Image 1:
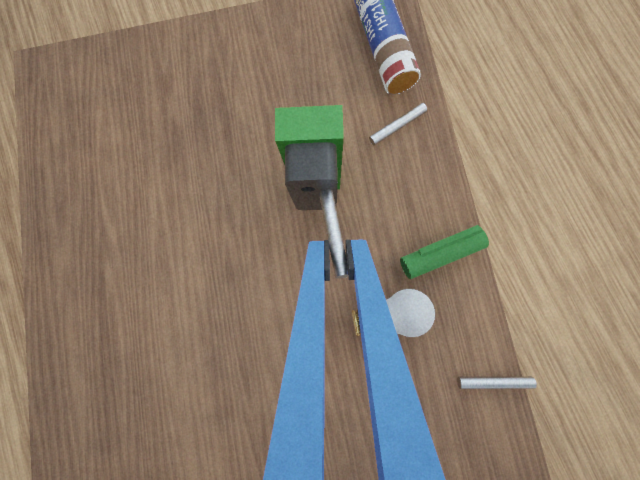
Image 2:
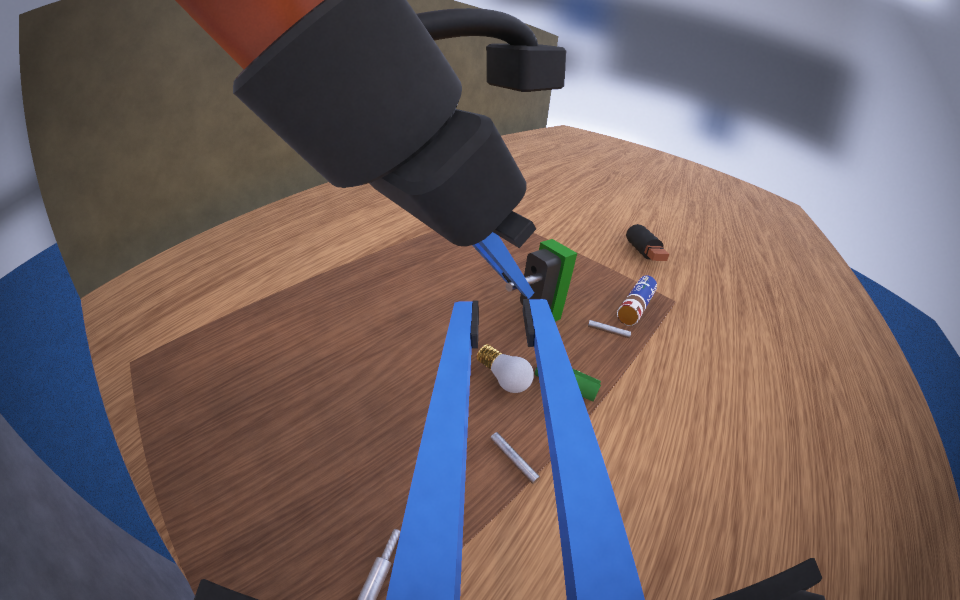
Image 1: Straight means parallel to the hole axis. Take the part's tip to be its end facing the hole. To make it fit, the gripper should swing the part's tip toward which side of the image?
Right
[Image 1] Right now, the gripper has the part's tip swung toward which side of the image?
Left
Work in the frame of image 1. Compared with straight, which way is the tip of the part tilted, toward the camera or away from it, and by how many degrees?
Away from the camera, 10.5°
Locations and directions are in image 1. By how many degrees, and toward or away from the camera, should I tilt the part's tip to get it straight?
10.5 degrees, toward the camera.
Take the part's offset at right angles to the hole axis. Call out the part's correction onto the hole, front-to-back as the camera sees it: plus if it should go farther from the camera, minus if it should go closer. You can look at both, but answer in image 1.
-2 mm
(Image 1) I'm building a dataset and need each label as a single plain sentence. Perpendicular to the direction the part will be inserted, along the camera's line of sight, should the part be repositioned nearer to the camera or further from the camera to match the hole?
It should be repositioned nearer to the camera.
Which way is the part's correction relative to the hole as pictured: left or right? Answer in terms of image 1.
Left
